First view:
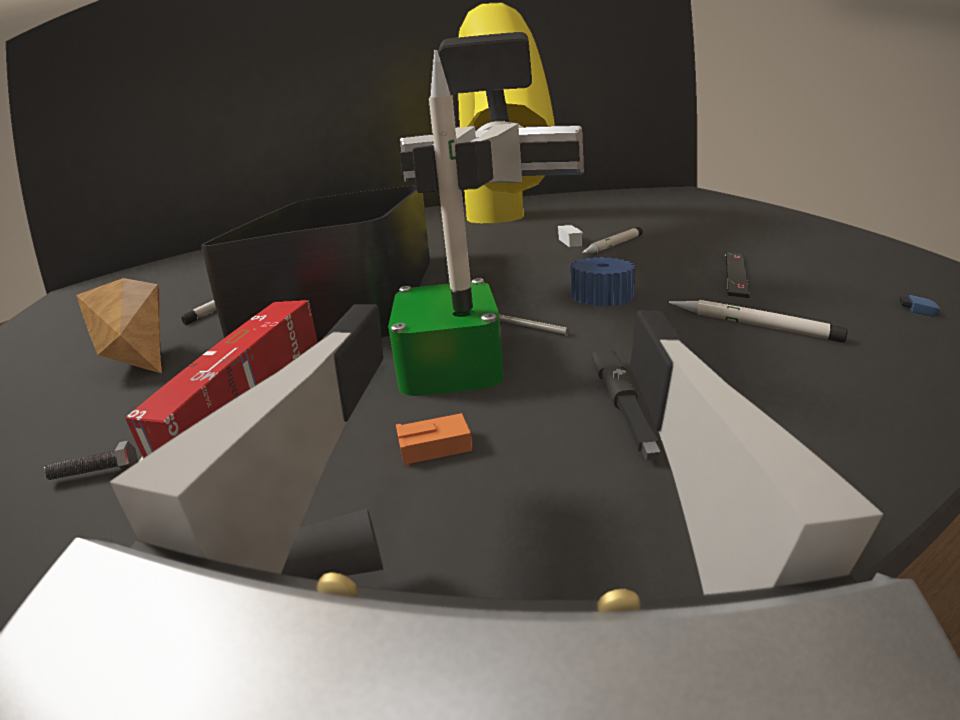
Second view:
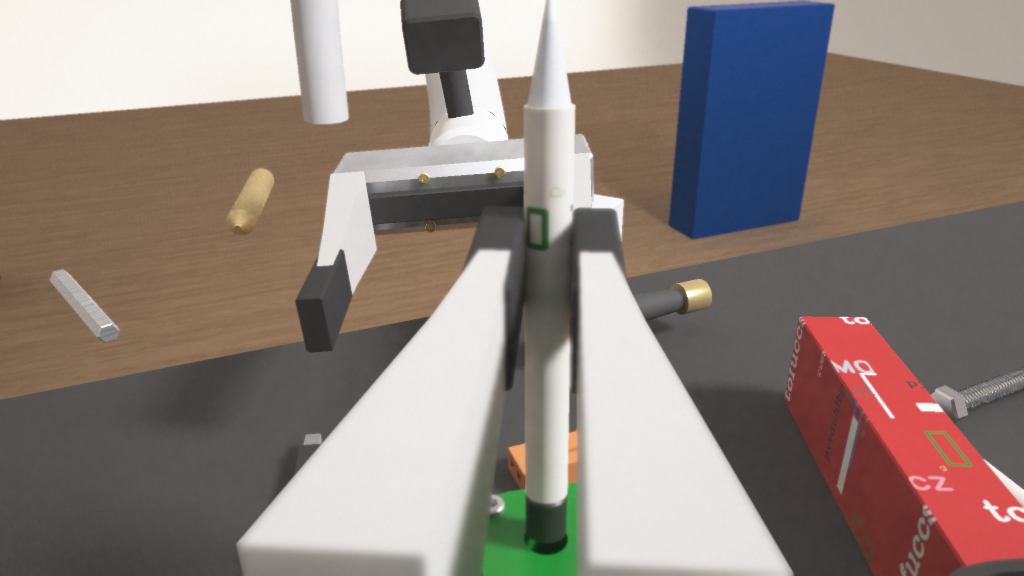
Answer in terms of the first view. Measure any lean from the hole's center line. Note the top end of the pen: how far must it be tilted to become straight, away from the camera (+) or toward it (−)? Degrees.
4.7°
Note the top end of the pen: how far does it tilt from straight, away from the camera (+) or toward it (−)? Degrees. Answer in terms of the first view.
-4.7°
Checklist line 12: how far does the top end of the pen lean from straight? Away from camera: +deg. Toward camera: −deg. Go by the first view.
-4.7°
